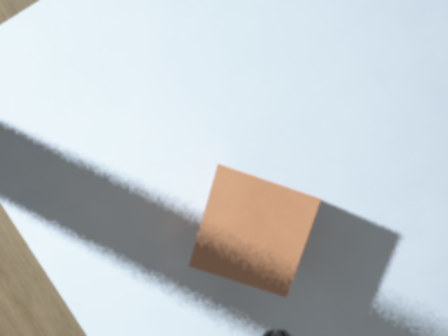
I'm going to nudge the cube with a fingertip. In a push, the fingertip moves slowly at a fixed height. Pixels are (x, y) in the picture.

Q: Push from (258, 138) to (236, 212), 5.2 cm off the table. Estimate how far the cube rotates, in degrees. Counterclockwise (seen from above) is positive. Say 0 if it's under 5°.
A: 25
